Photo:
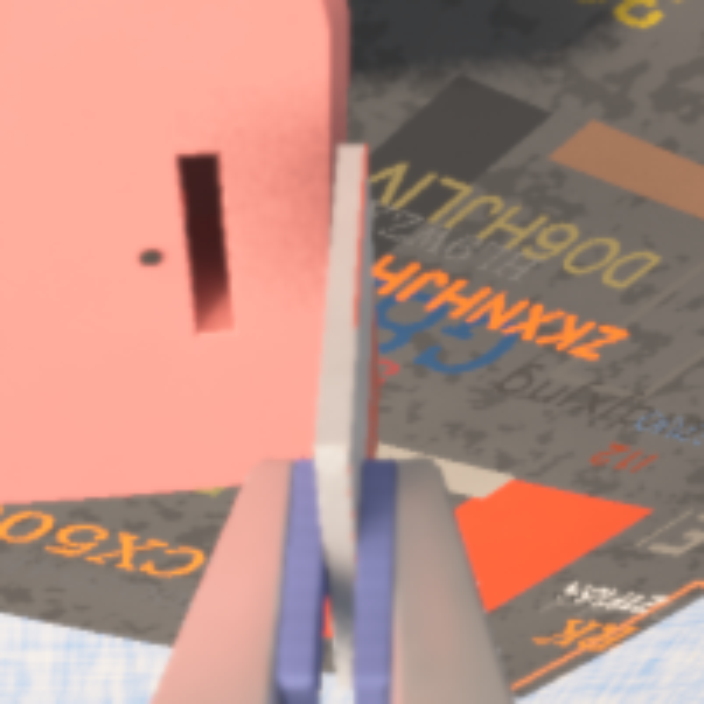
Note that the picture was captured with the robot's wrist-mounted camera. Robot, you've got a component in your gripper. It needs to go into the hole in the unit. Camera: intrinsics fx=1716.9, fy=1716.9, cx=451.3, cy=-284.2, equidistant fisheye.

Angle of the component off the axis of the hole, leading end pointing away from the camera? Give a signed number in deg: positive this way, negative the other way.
17
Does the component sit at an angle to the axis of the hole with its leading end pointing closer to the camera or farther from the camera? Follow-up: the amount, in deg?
17 degrees farther
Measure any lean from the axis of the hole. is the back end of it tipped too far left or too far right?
left
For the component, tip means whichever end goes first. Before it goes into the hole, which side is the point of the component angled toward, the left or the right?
It's angled toward the right.
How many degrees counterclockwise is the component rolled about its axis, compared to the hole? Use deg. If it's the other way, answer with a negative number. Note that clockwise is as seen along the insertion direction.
2
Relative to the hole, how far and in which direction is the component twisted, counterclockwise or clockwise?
It's twisted 2° counterclockwise.
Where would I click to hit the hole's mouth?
(208, 251)
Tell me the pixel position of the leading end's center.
(360, 270)
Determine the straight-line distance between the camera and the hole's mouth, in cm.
14.0 cm
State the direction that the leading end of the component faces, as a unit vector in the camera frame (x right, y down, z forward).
[-0.01, -0.35, 0.94]
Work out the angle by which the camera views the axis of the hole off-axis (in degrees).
55
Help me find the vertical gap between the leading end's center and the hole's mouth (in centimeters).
0.53
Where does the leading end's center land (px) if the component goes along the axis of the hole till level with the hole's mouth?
(350, 216)
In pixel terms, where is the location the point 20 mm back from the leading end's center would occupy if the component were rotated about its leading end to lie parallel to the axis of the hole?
(401, 495)
